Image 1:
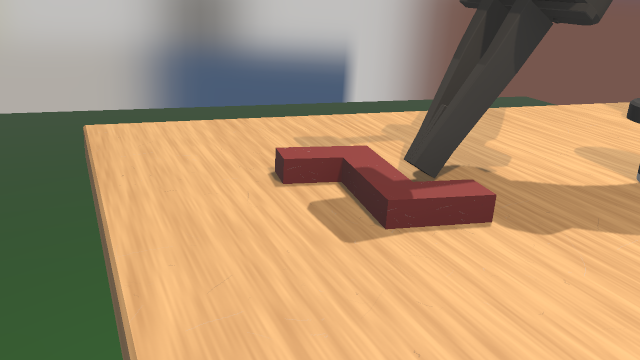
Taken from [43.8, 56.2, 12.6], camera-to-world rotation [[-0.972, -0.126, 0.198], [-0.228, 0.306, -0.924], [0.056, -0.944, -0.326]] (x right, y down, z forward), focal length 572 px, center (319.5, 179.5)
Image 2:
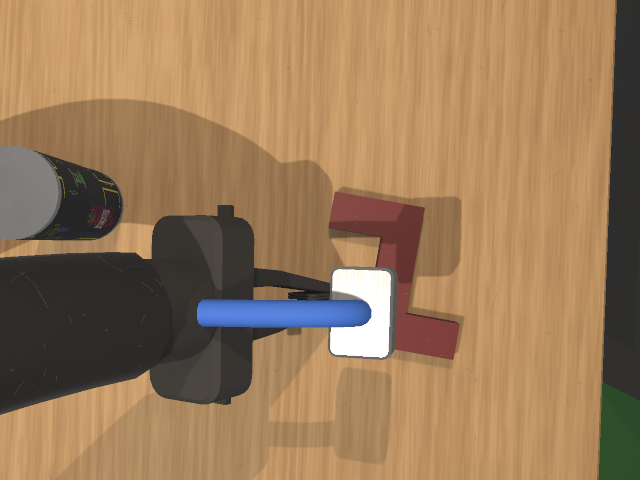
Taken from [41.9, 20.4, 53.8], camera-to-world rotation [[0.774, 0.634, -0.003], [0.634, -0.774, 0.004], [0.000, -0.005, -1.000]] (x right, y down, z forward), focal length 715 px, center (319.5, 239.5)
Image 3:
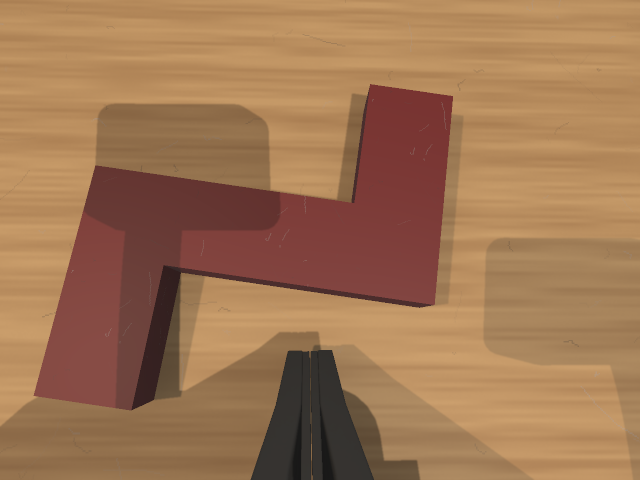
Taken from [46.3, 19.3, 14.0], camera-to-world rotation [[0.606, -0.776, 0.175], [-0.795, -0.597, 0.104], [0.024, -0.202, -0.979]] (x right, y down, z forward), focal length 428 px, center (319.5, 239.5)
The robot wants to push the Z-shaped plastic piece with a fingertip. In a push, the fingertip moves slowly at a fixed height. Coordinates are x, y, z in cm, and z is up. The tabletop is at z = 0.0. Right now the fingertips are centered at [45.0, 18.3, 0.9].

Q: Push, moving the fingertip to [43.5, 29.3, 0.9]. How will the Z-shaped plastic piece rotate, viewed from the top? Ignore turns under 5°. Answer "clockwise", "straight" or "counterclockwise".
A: clockwise
